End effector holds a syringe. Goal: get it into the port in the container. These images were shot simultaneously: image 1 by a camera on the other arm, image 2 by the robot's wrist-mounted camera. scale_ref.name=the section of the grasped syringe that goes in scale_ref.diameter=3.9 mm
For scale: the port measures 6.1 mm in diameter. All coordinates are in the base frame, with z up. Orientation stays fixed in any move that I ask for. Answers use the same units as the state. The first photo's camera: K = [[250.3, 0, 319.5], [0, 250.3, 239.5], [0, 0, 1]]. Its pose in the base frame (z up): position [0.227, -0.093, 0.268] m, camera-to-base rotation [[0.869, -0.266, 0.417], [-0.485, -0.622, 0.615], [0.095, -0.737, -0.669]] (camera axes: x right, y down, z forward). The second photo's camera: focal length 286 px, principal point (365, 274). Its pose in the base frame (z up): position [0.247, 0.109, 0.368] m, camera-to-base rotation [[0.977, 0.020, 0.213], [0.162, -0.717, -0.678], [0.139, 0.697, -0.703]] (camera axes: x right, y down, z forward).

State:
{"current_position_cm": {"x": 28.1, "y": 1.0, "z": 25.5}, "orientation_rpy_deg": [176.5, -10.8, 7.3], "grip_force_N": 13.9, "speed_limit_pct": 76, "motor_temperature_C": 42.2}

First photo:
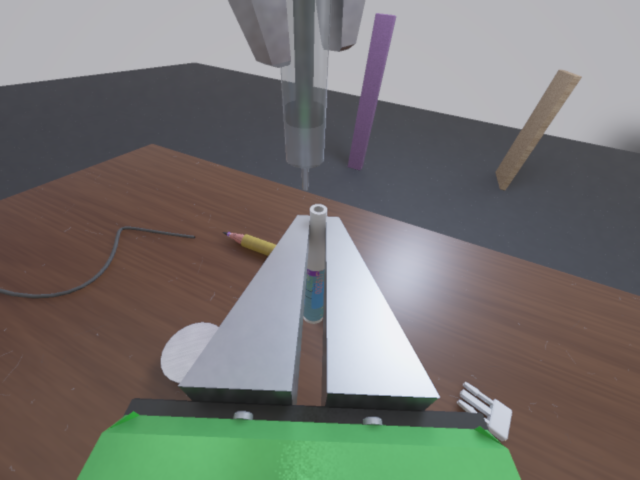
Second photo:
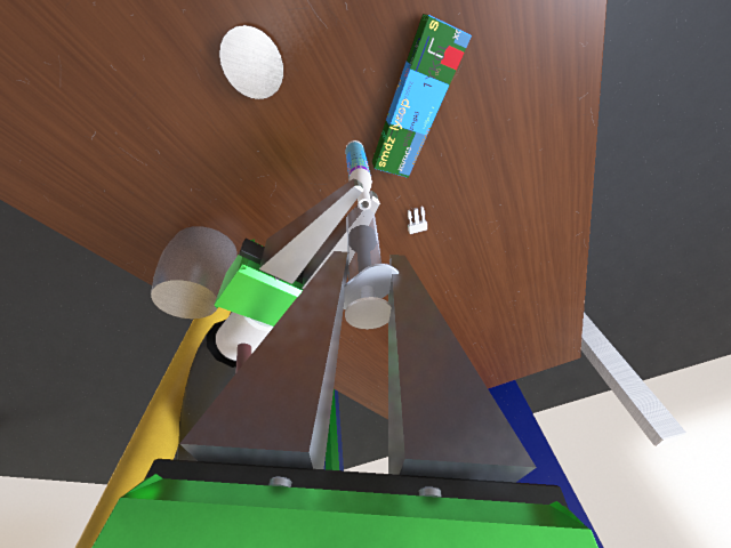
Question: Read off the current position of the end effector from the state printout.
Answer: {"x": 28.1, "y": 1.0, "z": 25.5}
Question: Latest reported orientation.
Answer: [176.5, -10.8, 7.3]
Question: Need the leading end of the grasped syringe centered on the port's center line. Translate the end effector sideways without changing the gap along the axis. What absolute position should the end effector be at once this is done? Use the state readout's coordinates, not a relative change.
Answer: {"x": 28.7, "y": 0.5, "z": 25.5}
